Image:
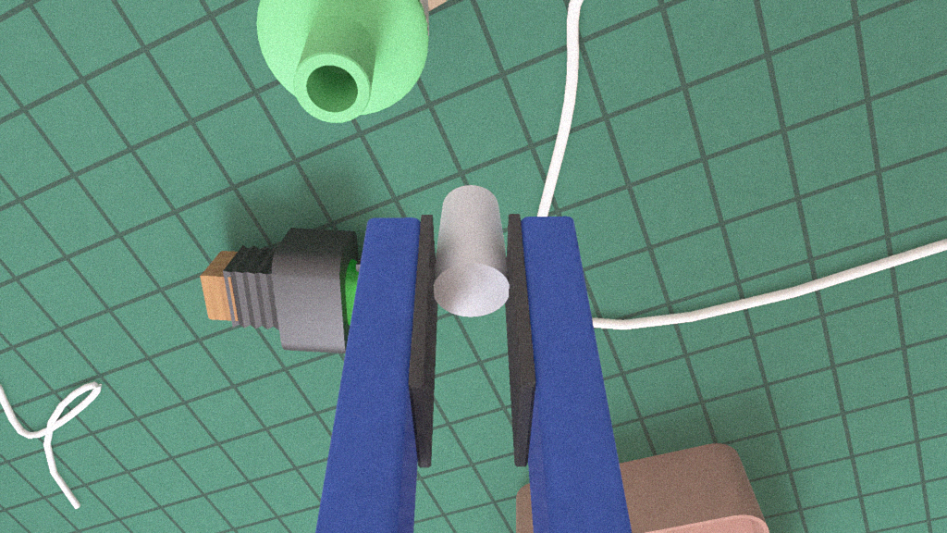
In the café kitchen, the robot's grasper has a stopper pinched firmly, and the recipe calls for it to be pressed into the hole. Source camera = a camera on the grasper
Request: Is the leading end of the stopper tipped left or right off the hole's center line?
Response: right
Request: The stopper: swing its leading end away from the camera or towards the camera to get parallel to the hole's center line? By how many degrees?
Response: away, 3°
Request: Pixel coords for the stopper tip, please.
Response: (470, 207)
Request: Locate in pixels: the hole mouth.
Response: (332, 89)
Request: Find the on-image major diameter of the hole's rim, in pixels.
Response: 53 px
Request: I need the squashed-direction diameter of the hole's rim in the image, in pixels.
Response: 46 px
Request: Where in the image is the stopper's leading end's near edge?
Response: (474, 185)
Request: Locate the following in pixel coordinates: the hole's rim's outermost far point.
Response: (332, 112)
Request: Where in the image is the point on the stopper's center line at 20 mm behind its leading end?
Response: (471, 281)
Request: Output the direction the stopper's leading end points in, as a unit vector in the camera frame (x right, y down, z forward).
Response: [-0.01, -0.69, 0.72]
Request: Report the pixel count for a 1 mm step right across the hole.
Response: 4.2
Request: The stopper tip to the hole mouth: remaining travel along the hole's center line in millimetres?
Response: 48.4 mm
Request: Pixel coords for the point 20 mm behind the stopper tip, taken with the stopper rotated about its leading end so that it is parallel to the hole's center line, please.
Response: (476, 277)
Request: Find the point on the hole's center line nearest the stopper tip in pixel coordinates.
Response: (304, 206)
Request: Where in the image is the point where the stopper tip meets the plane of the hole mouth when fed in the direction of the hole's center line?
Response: (460, 92)
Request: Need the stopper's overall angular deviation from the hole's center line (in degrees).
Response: 4°
